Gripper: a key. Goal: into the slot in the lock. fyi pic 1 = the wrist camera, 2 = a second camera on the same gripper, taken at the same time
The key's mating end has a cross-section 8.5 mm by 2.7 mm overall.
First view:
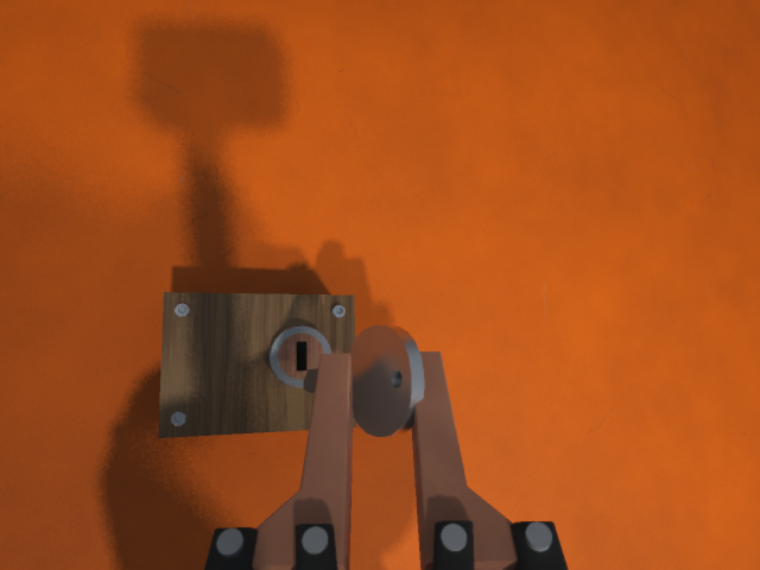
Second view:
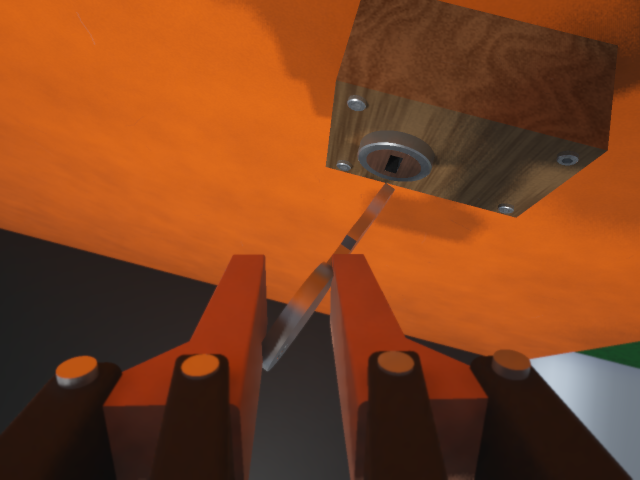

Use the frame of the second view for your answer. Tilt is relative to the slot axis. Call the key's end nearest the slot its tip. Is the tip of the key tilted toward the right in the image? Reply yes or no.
yes
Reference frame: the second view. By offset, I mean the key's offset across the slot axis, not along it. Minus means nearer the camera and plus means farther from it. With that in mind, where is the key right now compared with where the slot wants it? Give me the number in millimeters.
-8.5 mm
